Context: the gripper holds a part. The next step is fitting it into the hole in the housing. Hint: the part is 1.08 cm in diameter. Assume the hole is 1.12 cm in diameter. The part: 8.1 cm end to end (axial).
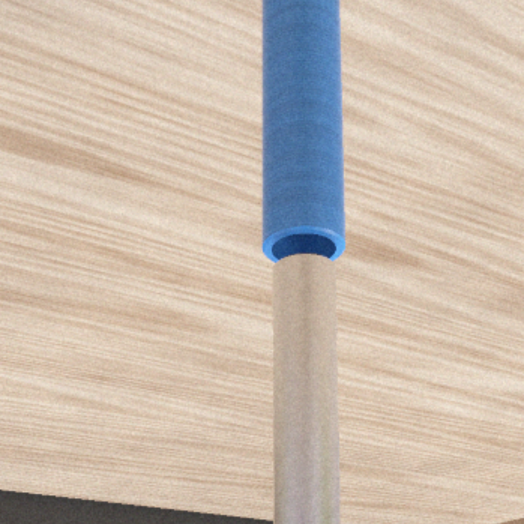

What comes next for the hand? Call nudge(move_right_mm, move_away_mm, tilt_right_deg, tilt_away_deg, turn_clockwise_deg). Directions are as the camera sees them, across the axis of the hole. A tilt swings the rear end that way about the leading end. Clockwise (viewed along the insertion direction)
nudge(0.0, 0.1, 0, 0, 0)

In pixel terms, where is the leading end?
(304, 266)

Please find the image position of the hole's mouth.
(303, 249)

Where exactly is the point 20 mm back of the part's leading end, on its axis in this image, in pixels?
(305, 376)

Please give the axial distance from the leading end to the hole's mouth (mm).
3.2

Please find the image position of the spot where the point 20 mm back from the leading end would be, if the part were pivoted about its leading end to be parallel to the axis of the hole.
(305, 376)
